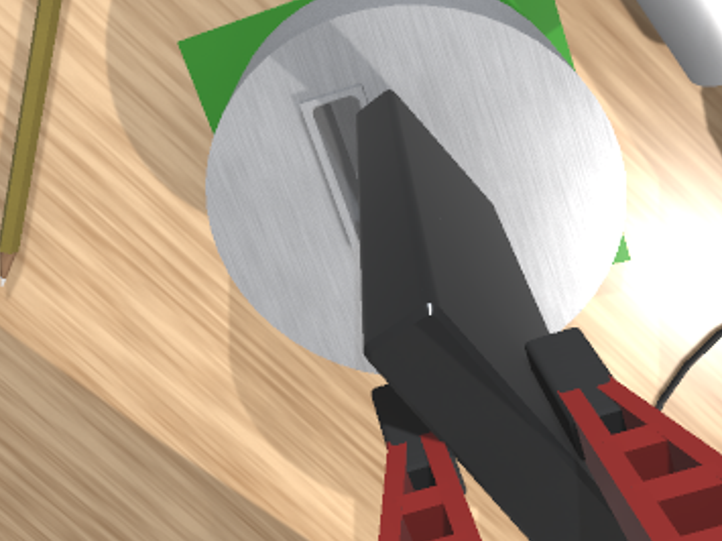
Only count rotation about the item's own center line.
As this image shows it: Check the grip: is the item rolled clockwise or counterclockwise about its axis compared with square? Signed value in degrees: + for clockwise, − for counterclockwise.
-21.0
